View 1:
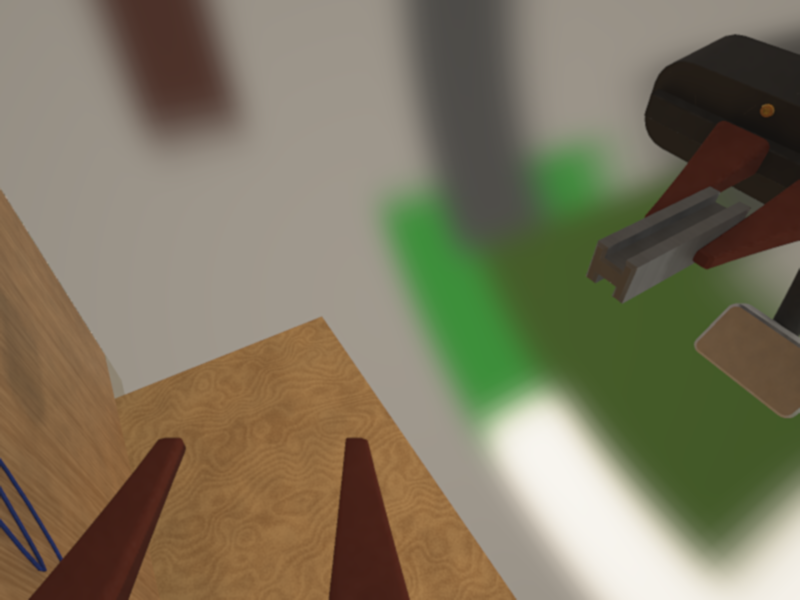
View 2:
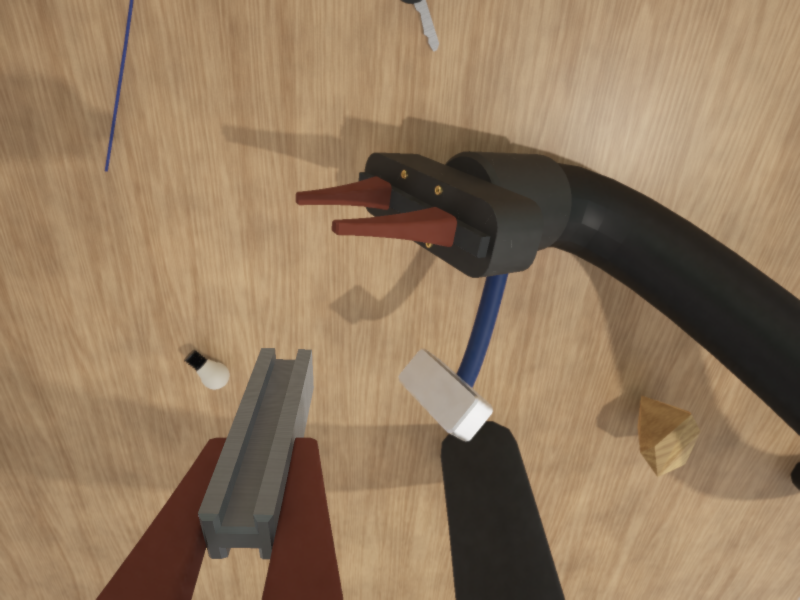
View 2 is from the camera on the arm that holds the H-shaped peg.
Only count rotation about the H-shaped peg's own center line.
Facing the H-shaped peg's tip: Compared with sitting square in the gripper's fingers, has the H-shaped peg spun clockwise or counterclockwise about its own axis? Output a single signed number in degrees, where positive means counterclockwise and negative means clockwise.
3
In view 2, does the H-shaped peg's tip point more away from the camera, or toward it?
Away
